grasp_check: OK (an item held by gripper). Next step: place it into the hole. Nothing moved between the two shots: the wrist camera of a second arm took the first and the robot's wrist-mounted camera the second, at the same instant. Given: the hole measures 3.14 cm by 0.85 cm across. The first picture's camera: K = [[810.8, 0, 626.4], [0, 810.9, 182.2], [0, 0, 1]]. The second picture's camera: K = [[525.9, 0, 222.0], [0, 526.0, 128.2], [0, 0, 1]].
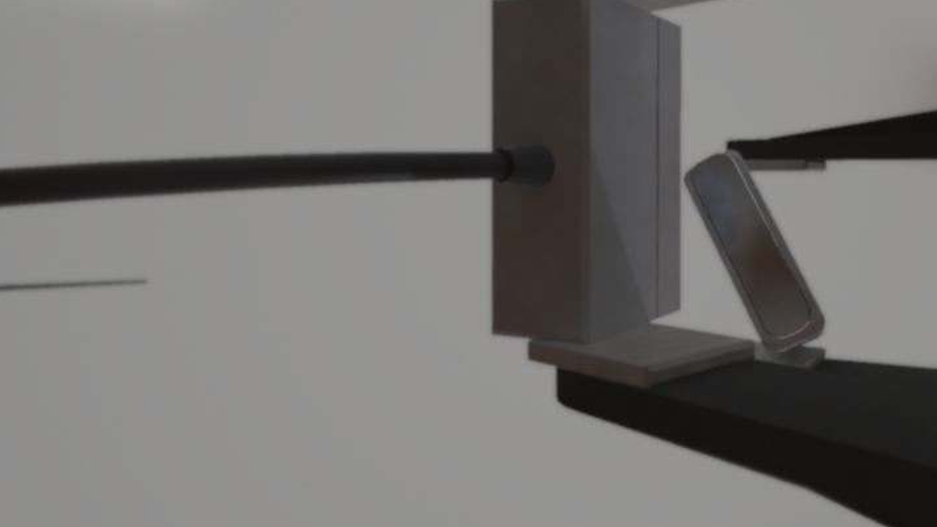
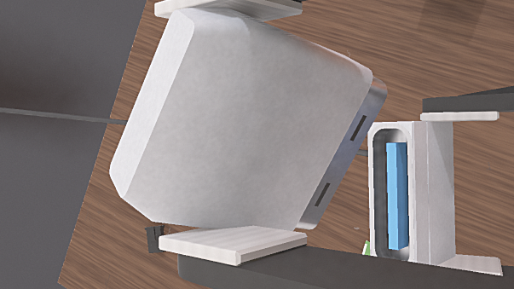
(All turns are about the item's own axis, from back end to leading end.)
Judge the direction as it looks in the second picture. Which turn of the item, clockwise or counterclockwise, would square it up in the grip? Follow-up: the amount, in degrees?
27.5 degrees counterclockwise
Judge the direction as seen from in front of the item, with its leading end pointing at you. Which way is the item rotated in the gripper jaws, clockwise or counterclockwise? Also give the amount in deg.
27.5 degrees counterclockwise
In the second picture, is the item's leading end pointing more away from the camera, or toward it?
Away
